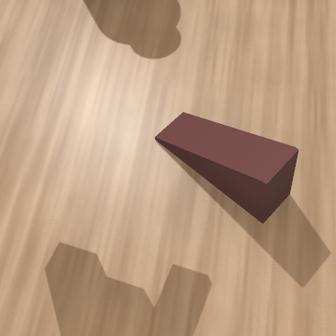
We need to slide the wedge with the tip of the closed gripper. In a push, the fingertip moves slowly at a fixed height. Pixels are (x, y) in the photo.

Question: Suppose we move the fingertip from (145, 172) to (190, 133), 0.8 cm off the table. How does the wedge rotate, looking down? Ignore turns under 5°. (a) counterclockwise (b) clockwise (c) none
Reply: b
